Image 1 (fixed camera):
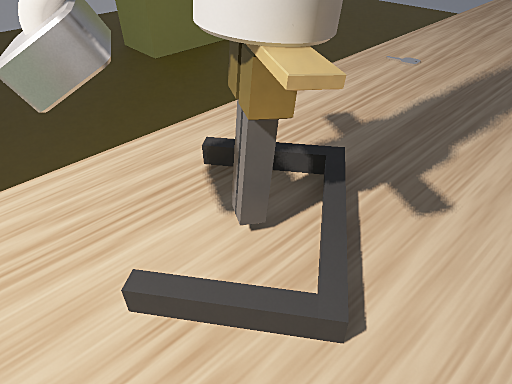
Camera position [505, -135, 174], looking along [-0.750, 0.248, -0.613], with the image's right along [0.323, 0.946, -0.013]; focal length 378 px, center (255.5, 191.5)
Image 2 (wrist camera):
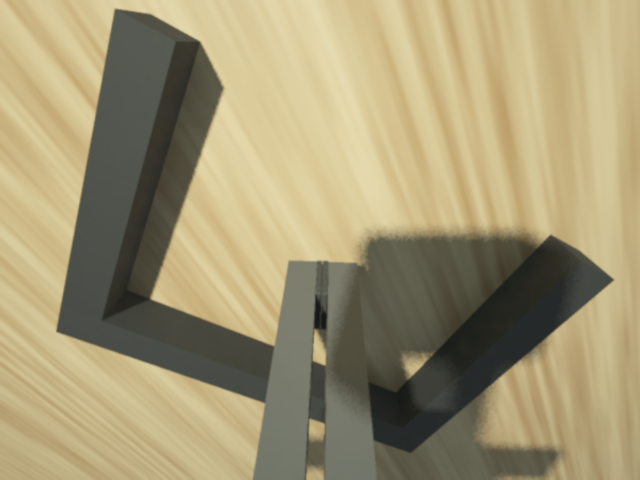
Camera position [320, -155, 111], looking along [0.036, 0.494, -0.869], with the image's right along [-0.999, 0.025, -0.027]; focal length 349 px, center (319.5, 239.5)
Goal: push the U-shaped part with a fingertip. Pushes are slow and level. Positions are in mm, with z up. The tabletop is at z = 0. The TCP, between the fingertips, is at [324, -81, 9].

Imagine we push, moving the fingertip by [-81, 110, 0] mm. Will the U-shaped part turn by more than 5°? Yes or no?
Yes
